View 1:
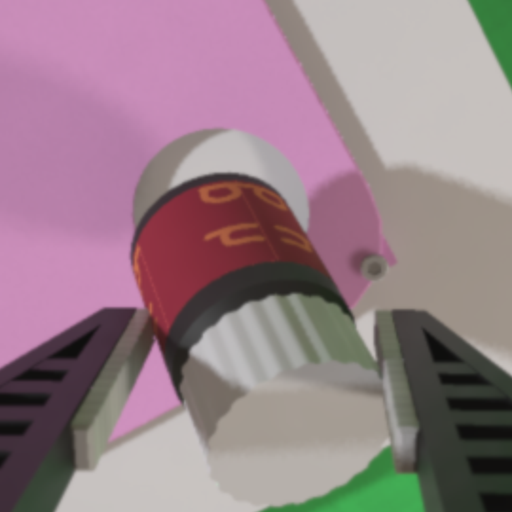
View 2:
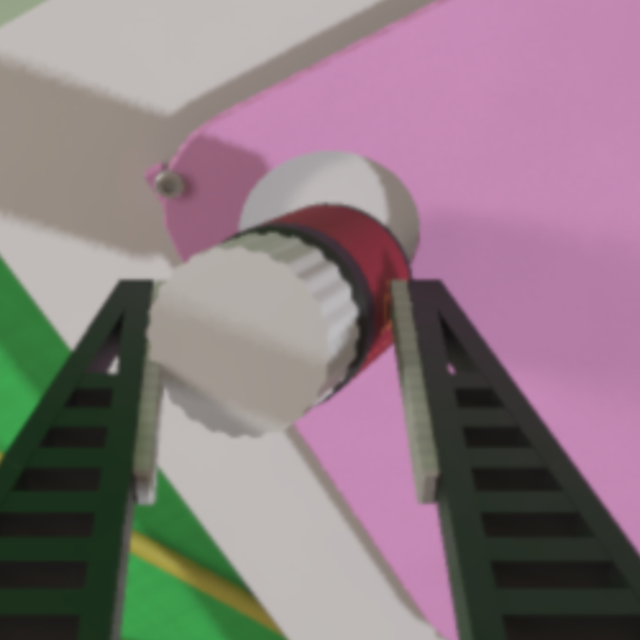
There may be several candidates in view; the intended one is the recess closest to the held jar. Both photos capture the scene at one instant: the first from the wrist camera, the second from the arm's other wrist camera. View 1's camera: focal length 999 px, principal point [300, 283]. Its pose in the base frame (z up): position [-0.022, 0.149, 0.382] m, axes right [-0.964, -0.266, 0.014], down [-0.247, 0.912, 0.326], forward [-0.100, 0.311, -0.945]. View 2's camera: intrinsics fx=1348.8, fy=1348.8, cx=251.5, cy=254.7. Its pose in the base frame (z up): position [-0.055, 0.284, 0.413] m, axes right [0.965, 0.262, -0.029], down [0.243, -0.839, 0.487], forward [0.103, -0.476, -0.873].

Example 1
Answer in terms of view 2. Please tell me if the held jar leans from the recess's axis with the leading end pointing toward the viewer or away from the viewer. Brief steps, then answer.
Leading end at [335, 283]
30 mm back along its center line: [267, 325]
If it were straight, that would be at [341, 404]
The difference has a component of 68.3 px toward the viewer
At about 6.7 px/mm, that's 68.3 / 6.7 = 10.2 mm
Its rear end leans asin(10.2 / 30) = 20° that way, so its leading end points away from the viewer
=> Away
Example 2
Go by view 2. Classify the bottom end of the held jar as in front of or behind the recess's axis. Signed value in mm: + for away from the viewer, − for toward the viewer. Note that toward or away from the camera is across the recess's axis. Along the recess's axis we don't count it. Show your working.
View 2: leading end at [335, 283], recess at [329, 233]
View 1: leading end at [210, 237], recess at [220, 216]
Let g be the gap along the axis, d the offset away from view 2's camera, and s the offset to the right in view 2
s ≈ 0.6 mm
In view 2 it looks 7.3 mm out along the axis: 0.47 g + 0.88 d = 7.3
In view 1 it looks 3.3 mm out along the axis: 0.27 g - 0.92 d + 0.3 s = 3.3
Solving: g = 14.1 mm, d = 0.8 mm
=> 0.8
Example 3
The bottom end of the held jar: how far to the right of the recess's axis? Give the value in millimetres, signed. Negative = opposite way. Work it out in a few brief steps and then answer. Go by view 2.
Leading end at [335, 283], recess at [329, 233]
Gap along the axis ≈ 14.2 mm
Pushed straight in, it lands at [333, 237]
Its miss has a component of 3.7 px to the right
Scale that way ≈ 6.52 px/mm
Offset = 3.7 / 6.52 = 0.6 mm
=> 0.6
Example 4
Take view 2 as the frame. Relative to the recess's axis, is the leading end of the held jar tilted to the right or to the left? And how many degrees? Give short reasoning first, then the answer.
Leading end at [335, 283]
30 mm back along its center line: [267, 325]
If it were straight, that would be at [341, 404]
The difference has a component of 70.5 px to the left
At about 8.03 px/mm, that's 70.5 / 8.03 = 8.8 mm
Its rear end leans asin(8.8 / 30) = 17° that way, so its leading end points to the right
=> Right, 17°
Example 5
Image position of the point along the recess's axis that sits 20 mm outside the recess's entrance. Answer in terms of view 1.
[211, 254]
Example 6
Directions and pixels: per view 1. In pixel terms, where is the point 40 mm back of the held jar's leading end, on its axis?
[301, 433]
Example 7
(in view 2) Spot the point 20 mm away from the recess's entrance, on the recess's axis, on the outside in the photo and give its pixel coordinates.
[332, 300]
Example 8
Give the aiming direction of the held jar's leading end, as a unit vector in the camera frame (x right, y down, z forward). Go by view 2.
[0.34, -0.15, 0.93]
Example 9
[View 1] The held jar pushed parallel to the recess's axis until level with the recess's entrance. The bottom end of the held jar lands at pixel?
[216, 212]
